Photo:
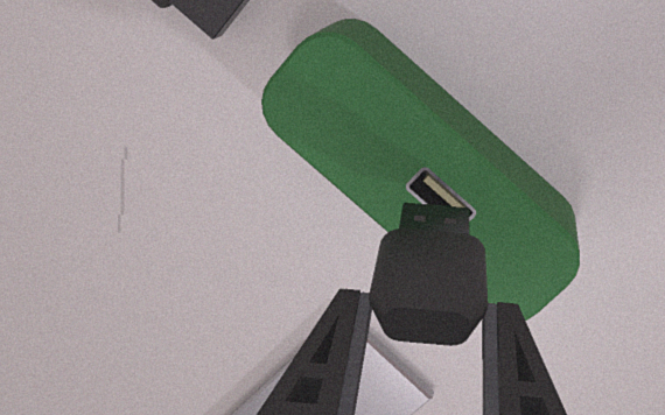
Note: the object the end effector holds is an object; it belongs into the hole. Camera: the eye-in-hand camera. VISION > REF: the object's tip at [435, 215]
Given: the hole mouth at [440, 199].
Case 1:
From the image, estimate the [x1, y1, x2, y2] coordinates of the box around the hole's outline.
[407, 168, 474, 229]

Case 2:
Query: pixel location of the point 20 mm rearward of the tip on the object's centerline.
[430, 277]

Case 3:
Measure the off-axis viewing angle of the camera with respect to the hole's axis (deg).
23

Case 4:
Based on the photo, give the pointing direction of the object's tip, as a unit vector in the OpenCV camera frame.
[0.04, -0.34, 0.94]

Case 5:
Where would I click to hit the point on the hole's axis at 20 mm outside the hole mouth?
[425, 245]

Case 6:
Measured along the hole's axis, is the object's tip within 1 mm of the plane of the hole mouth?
no

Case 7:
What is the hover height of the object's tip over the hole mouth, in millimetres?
7.5

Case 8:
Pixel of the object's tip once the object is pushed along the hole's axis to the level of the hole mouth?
[440, 199]

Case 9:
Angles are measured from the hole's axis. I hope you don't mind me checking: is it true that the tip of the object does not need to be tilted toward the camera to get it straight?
Yes

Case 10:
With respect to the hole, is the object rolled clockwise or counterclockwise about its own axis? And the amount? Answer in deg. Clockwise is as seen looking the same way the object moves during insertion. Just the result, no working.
37° counterclockwise

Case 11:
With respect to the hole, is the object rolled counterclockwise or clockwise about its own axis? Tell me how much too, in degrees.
37° counterclockwise

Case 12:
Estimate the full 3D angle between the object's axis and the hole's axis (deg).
7
